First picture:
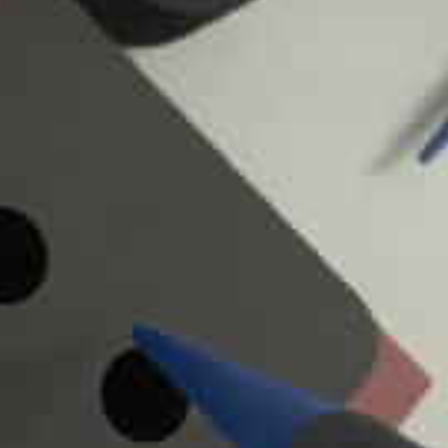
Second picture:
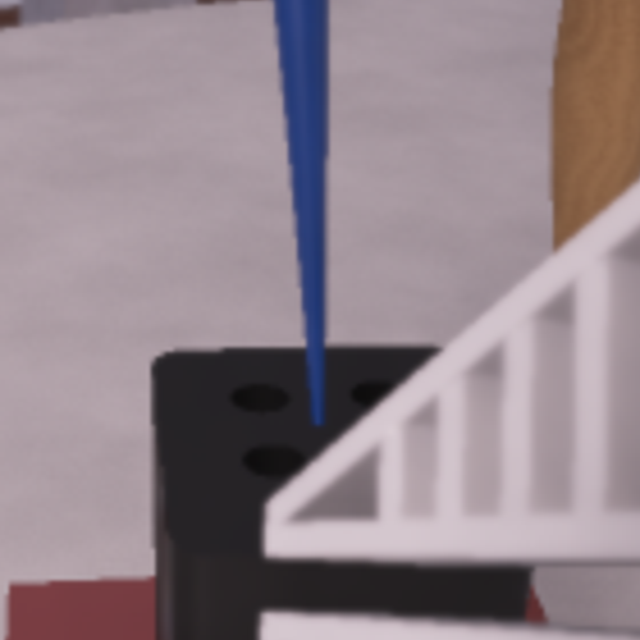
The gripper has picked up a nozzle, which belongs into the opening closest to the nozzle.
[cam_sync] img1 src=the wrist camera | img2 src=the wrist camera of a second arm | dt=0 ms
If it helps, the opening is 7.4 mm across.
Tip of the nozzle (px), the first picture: [139, 333]
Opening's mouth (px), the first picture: [145, 395]
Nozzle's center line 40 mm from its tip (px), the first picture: [278, 430]
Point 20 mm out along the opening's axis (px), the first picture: [255, 371]
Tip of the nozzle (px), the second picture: [318, 424]
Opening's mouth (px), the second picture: [274, 460]
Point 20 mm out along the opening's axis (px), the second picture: [280, 303]
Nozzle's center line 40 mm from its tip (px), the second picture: [304, 66]
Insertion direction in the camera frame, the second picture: [-0.01, 0.80, 0.60]
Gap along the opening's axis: 5 mm
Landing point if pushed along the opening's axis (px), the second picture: [316, 465]
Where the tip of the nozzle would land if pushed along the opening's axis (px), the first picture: [112, 341]

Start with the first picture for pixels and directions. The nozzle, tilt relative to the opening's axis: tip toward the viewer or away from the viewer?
Away

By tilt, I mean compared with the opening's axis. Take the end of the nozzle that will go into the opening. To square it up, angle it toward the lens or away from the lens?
Toward the lens

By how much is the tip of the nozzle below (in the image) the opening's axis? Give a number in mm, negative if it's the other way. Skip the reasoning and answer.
-5

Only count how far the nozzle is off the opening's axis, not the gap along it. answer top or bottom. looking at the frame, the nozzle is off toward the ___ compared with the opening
top

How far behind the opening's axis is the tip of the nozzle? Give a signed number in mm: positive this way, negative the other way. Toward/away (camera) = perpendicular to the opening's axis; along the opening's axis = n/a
-2

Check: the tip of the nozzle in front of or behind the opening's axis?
In front
